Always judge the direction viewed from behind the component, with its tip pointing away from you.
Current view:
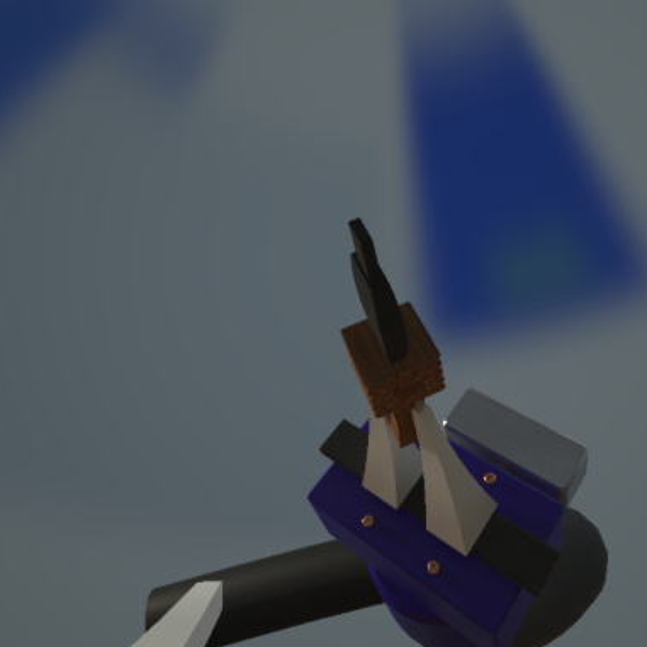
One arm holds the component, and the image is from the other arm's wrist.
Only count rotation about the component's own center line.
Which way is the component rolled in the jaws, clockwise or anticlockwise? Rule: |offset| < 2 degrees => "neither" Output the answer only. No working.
anticlockwise
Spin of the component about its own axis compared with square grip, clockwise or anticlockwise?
anticlockwise
